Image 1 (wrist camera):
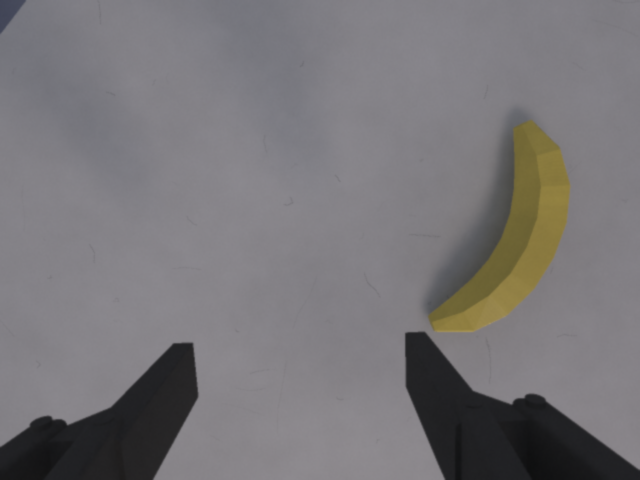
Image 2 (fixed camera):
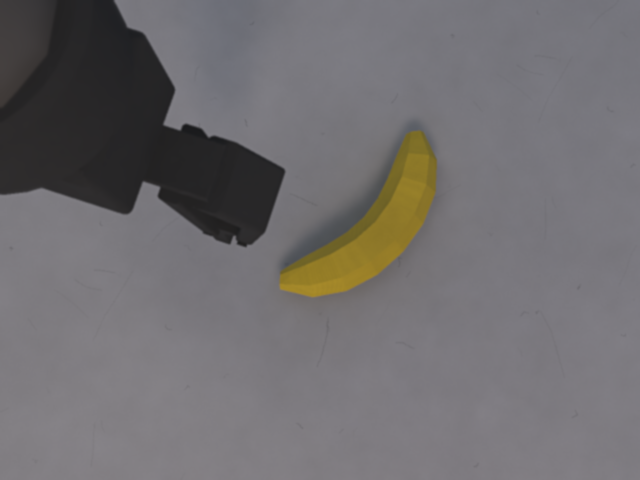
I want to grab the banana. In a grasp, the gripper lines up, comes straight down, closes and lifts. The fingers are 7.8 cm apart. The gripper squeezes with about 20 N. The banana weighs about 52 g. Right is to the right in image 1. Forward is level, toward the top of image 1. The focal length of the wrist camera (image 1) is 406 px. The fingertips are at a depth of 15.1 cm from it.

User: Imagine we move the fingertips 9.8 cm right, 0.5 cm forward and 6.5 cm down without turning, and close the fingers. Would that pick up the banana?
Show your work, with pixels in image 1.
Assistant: Open fingertips: (417, 302) and (565, 295)
Their height above the table: 1.5 cm
Way in: clear.
The fingers overlap it by 1.1 cm from their tips.
They meet a corner or a slope.
That's too steep for friction to hold.
Answer: No.

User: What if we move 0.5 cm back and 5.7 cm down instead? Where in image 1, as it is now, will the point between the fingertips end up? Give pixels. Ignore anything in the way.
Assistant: (305, 323)

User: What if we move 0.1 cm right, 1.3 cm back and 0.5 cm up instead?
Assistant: (302, 406)
